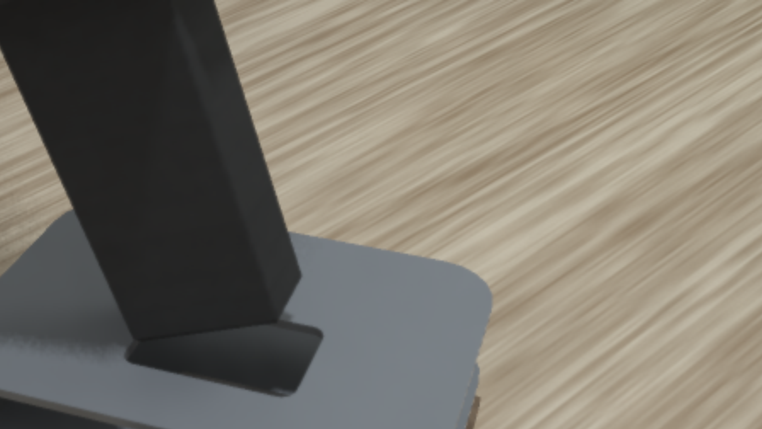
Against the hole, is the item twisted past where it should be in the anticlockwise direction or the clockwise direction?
anticlockwise
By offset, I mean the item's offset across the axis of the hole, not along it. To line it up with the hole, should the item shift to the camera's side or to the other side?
the camera's side
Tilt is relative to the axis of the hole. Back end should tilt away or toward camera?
toward
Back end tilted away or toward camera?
away
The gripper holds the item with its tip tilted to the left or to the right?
The tip is tilted to the right.
